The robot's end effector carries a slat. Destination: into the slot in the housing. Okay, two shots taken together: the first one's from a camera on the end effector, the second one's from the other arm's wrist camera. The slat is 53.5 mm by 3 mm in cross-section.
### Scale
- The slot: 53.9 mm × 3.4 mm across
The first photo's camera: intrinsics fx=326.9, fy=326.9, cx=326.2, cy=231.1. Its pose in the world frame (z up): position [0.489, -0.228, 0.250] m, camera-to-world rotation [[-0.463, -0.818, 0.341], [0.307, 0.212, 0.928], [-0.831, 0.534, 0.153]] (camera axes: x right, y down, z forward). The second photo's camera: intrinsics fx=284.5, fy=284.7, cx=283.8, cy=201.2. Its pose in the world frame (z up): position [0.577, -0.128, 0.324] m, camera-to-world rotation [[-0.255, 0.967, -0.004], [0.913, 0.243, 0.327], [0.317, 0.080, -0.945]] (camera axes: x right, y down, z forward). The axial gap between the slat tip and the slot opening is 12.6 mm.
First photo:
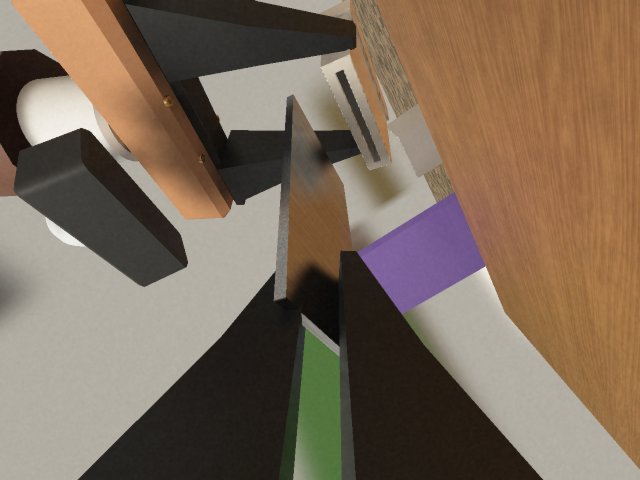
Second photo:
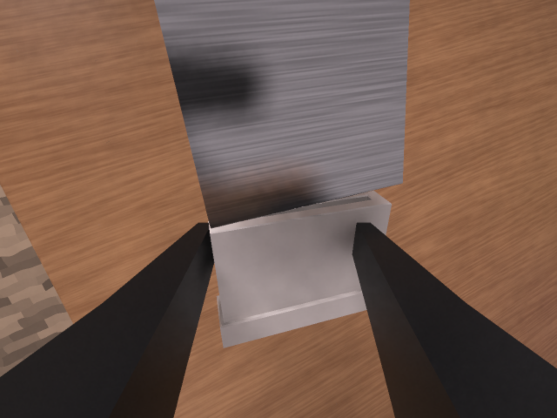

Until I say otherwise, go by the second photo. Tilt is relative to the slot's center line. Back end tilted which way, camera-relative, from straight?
Away from the camera.

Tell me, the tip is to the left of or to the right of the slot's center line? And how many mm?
3 mm right

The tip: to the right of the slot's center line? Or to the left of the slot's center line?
Right

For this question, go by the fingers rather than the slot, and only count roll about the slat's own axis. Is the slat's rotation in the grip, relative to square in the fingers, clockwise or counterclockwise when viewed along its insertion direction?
Counterclockwise

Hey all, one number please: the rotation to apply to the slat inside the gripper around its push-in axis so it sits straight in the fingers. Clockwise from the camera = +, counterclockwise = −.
26°

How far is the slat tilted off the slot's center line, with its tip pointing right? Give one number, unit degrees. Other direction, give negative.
7

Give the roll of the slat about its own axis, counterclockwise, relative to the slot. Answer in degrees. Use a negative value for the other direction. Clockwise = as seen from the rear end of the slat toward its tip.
0

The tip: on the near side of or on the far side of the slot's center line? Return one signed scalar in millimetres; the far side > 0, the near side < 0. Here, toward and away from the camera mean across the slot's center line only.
-20
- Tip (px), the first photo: (318, 146)
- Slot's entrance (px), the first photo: (361, 122)
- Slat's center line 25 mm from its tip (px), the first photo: (320, 179)
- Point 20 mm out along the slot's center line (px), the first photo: (362, 150)
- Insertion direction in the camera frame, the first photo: [0.02, -0.81, 0.58]
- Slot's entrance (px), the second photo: (301, 207)
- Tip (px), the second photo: (312, 202)
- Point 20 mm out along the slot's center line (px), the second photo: (303, 152)
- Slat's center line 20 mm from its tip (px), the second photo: (305, 125)
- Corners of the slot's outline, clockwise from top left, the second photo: (223, 217), (367, 195), (372, 199), (224, 222)
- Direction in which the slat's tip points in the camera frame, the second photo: [0.12, 0.92, 0.38]
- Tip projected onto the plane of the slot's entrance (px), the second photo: (310, 241)
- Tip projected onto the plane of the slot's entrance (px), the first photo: (319, 128)

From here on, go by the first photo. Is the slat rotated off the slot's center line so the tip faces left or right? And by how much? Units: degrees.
5 deg left
